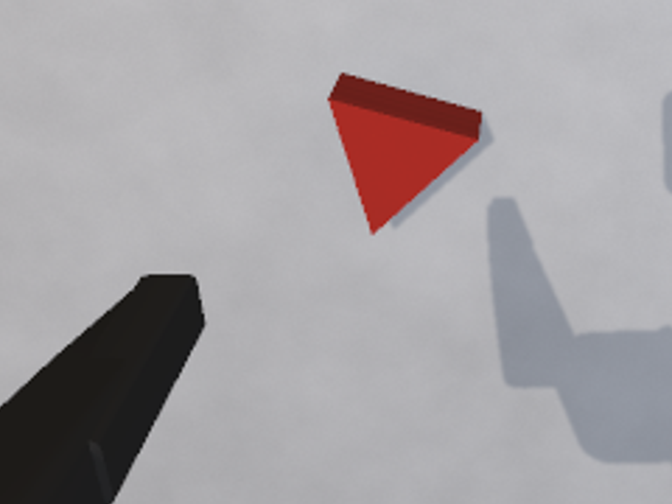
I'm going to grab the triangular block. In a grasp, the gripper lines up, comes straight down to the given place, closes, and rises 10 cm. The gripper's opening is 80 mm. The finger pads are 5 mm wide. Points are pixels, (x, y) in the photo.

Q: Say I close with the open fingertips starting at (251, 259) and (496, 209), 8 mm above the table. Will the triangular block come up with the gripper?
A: No.
